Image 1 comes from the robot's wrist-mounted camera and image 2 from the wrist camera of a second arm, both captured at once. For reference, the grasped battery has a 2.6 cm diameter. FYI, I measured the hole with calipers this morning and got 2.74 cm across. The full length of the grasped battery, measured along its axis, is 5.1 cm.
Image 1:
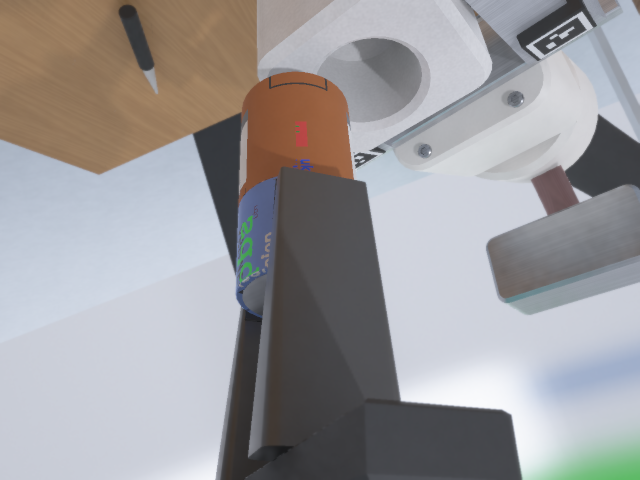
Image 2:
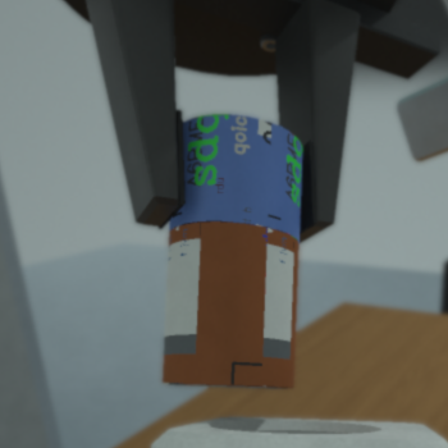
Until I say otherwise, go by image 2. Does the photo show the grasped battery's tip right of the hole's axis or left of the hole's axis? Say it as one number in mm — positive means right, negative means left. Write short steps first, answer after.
Tip at [229, 387], hole at [295, 426]
Gap along the axis ≈ 6.5 mm
Pushed straight in, it lands at [228, 419]
Its miss has a component of 66.8 px left
Scale that way ≈ 5.3 px/mm
Offset = 66.8 / 5.3 = 12.6 mm
So: -12.6
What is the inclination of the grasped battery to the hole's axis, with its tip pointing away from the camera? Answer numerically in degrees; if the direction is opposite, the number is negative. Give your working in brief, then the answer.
Tip at [229, 387]
50 mm back along its center line: [239, 143]
If it were straight, that would be at [238, 141]
The difference has a component of 1.9 px farther from the camera
At about 2.05 px/mm, that's 1.9 / 2.05 = 0.9 mm
Its back end leans asin(0.9 / 50) = 1° that way, so its tip points closer to the camera
So: -1
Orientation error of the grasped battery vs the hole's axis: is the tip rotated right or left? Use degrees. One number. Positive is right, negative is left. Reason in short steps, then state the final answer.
Tip at [229, 387]
50 mm back along its center line: [239, 143]
If it were straight, that would be at [238, 141]
The difference has a component of 0.4 px right
At about 4.99 px/mm, that's 0.4 / 4.99 = 0.1 mm
Its back end leans asin(0.1 / 50) = 0° that way
So: 0
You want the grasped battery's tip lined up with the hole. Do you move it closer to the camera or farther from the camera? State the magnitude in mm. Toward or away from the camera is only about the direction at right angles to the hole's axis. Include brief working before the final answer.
Image 2: tip at [229, 387], hole at [295, 426]
Image 1: tip at [295, 113], hole at [369, 89]
Let g be the gap along the axis, d the offset away from image 2's camera, and s the offset to the right in image 2
s ≈ -12.6 mm
In image 2 it looks 7.5 mm out along the axis: 1.0 g + 0.07 d = 7.5
In image 1 it looks -18.6 mm across the axis (right is positive): -0.62 d + 0.78 s = -18.6
Solving: g = 6.5 mm, d = 14.1 mm
So: closer, 14.1 mm
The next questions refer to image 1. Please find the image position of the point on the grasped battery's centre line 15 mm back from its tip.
[297, 159]
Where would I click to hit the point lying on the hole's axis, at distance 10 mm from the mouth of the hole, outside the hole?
[373, 117]
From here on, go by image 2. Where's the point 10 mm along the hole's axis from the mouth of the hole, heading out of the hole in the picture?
[297, 370]
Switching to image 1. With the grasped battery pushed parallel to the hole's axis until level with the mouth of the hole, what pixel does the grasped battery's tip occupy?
[294, 94]
